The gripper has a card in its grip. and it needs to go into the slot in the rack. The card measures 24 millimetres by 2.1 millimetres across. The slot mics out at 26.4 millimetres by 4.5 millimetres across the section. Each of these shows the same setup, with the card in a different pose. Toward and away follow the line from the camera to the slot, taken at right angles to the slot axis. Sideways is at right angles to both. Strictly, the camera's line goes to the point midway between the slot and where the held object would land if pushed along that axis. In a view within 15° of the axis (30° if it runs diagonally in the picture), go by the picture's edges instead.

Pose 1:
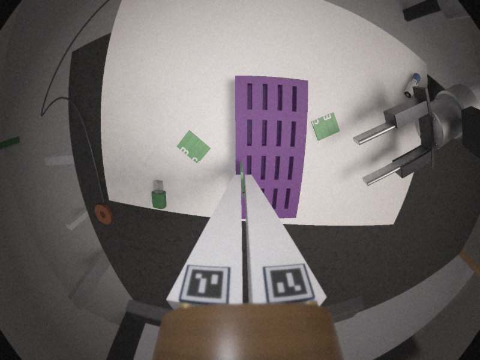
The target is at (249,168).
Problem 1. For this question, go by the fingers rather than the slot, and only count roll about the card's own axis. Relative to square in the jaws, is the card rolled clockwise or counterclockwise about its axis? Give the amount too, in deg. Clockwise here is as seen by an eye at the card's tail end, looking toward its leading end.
Counterclockwise, 5°

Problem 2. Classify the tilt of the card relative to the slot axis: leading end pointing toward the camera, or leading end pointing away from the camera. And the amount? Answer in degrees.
Toward, 3°

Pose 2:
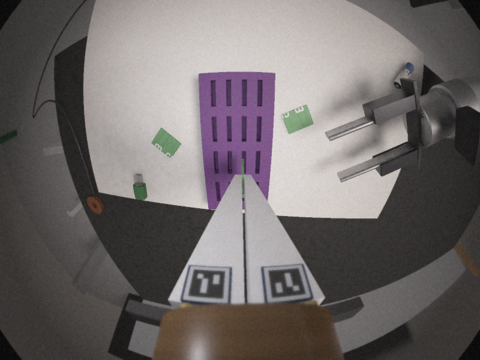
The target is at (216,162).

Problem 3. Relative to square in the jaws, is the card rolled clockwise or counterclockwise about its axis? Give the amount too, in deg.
0°

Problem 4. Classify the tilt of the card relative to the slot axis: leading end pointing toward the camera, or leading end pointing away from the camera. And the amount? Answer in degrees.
Toward, 4°

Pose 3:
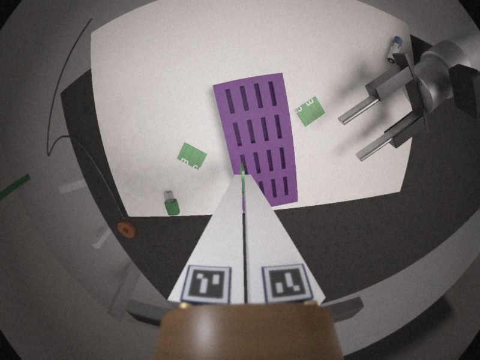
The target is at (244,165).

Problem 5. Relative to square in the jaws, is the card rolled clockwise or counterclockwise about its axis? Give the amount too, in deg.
0°

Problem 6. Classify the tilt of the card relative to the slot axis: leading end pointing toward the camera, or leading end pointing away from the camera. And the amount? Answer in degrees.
Away, 6°

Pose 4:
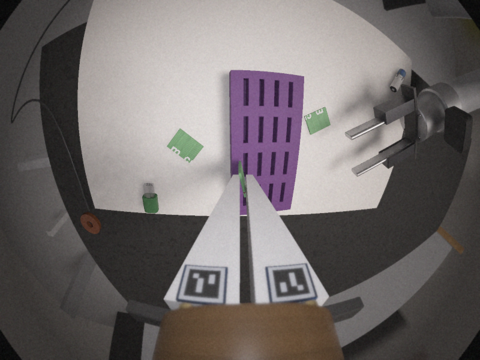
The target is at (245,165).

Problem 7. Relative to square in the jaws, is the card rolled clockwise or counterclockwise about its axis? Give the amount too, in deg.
Counterclockwise, 12°

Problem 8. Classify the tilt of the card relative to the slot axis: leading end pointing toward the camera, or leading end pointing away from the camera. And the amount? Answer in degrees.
Away, 4°

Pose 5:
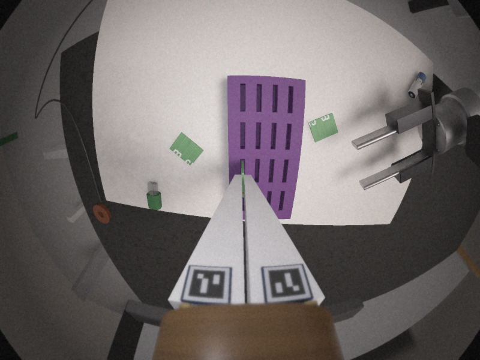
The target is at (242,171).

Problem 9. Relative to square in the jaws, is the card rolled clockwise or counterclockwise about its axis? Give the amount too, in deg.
0°

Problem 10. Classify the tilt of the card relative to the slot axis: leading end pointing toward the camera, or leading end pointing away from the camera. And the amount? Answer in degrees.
0°

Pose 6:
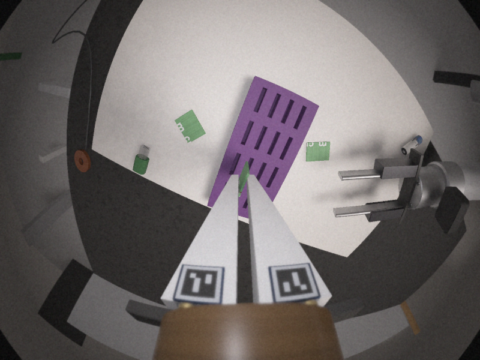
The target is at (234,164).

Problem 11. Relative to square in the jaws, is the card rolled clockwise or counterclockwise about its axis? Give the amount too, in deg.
Clockwise, 21°

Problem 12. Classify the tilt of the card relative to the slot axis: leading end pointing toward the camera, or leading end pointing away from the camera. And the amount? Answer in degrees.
0°

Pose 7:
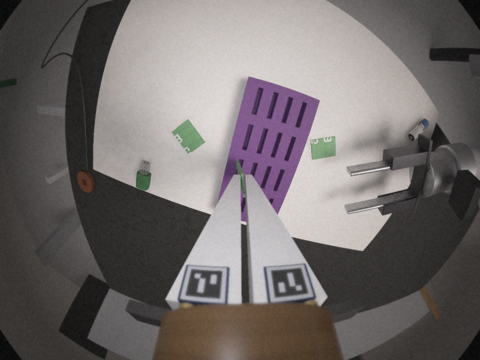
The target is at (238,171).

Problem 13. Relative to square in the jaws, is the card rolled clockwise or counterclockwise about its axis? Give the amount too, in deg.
Counterclockwise, 6°

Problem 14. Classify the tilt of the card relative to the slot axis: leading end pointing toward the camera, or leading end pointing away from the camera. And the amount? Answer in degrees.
Toward, 2°

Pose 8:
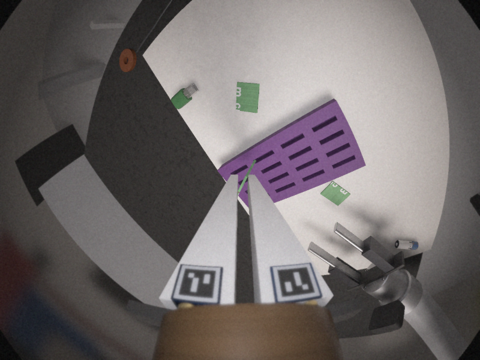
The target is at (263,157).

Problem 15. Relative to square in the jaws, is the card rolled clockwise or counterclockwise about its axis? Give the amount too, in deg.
Clockwise, 22°

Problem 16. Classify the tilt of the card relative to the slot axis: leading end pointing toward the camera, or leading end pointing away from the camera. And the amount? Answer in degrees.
Away, 2°
